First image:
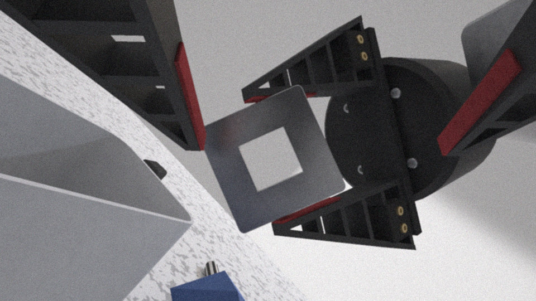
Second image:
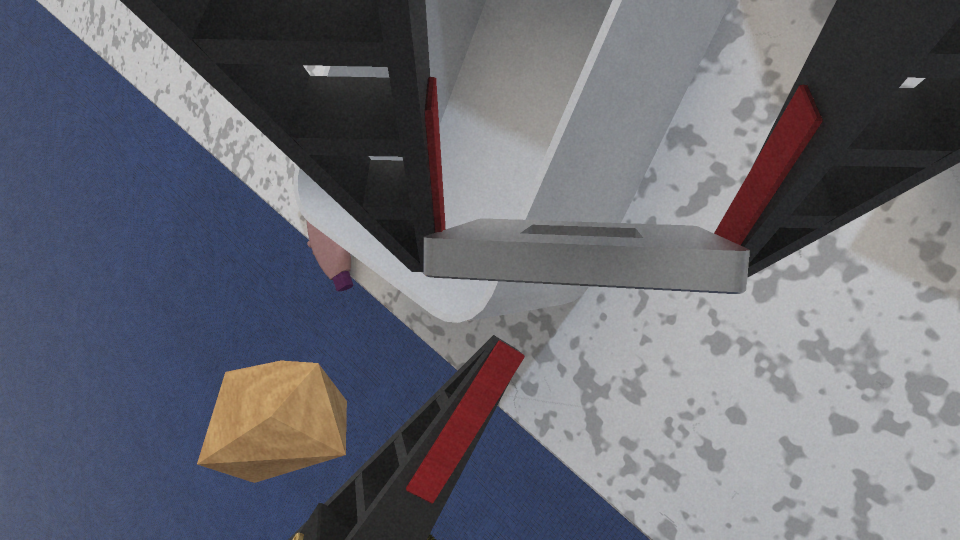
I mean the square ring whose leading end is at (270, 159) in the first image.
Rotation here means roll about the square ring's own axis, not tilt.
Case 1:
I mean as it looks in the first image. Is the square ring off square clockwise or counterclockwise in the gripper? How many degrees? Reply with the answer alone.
11° counterclockwise
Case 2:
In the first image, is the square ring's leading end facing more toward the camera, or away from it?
Toward
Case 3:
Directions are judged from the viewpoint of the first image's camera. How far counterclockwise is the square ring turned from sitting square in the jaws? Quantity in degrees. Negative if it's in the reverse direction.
11
